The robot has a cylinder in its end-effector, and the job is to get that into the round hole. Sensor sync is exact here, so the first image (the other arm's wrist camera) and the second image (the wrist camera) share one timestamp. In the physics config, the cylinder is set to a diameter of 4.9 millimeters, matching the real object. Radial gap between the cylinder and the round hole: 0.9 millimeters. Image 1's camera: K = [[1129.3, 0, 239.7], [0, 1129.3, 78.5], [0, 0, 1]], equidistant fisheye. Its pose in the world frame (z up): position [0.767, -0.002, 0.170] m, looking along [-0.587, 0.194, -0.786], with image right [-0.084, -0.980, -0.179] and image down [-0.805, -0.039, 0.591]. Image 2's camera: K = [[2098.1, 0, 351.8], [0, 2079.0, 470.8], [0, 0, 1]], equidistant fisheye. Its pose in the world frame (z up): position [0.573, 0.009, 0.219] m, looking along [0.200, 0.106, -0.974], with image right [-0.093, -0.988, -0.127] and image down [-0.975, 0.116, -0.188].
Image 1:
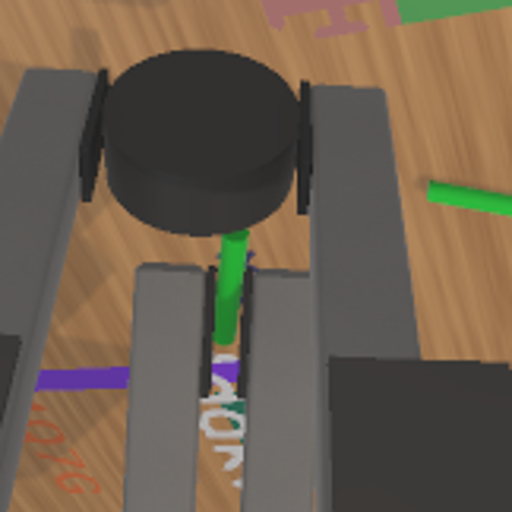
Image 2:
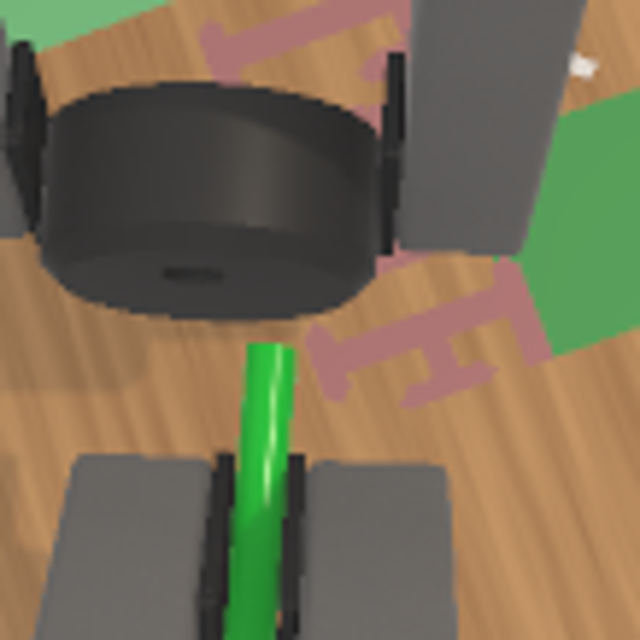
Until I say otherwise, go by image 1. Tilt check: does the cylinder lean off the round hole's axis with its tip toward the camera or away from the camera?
toward
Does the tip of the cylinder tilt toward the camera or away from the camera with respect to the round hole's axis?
toward
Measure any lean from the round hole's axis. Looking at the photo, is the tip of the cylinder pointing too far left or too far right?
It's pointing too far right.
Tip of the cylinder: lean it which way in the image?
Left
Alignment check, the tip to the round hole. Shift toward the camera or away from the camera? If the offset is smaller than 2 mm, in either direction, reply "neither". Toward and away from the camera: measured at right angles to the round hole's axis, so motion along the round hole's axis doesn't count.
neither
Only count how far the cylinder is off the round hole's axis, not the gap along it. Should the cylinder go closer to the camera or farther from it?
Farther
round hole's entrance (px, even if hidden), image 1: (192, 196)
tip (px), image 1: (235, 231)
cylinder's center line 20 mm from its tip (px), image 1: (228, 298)
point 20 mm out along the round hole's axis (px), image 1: (190, 270)
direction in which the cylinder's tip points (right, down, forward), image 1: [0.08, -0.75, -0.66]
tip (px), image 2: (272, 348)
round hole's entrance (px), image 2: (193, 275)
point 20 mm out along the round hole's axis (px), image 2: (182, 476)
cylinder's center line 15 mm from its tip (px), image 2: (259, 501)
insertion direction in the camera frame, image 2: [0.04, -0.99, 0.16]
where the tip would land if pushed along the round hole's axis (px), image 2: (275, 275)
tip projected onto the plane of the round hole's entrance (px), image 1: (237, 203)
